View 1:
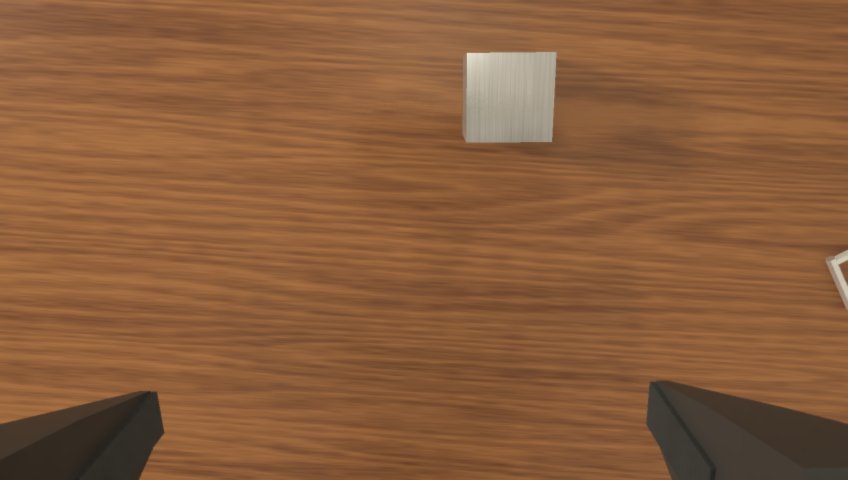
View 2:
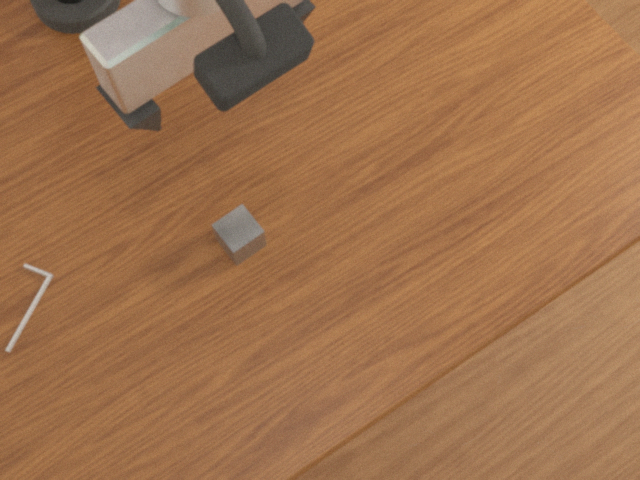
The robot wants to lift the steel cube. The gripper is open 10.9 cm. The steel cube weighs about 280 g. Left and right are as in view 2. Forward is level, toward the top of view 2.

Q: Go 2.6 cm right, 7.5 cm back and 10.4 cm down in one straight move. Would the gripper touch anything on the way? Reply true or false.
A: false
